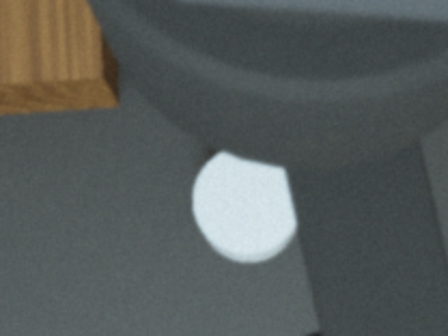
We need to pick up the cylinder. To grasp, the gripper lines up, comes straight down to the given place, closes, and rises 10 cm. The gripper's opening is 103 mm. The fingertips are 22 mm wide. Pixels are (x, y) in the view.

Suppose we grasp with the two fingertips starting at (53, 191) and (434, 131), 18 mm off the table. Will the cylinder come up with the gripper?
Yes.
